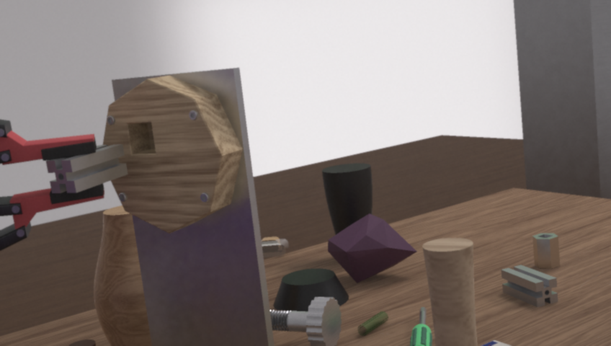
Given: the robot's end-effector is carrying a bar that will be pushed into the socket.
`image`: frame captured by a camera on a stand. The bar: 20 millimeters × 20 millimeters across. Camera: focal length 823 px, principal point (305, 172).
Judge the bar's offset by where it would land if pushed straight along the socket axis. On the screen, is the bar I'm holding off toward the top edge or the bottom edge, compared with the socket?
bottom
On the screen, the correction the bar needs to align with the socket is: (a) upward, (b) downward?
(a) upward
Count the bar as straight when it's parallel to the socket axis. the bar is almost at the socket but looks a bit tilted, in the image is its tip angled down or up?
its tip is angled up.
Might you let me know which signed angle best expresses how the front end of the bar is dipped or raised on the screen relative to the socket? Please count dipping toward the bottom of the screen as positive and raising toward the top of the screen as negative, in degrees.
-2°
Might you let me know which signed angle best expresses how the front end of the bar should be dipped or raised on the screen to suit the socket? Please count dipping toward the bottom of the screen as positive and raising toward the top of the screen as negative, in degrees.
+2°
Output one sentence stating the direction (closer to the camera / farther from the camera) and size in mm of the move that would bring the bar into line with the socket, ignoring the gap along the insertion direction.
Move it 14.5 mm closer to the camera.
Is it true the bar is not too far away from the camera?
No
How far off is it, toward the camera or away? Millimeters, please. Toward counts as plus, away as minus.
-14.5 mm
